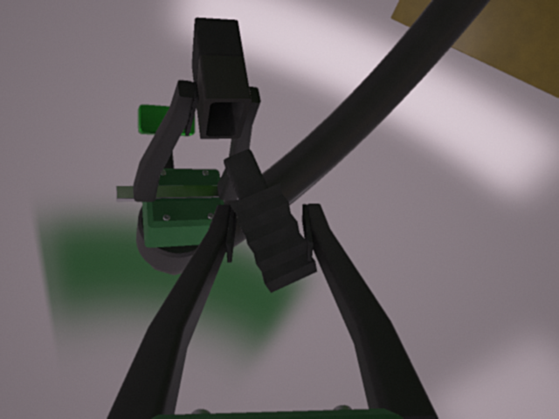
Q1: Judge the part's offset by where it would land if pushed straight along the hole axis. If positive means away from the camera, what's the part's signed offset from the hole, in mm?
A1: +17.0 mm
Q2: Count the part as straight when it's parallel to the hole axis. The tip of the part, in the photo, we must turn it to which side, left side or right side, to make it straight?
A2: right
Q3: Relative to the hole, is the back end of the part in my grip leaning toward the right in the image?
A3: Yes
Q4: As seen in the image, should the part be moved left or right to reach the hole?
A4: Left
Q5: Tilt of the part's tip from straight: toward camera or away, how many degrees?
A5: Toward, 11°
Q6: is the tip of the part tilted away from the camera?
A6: no
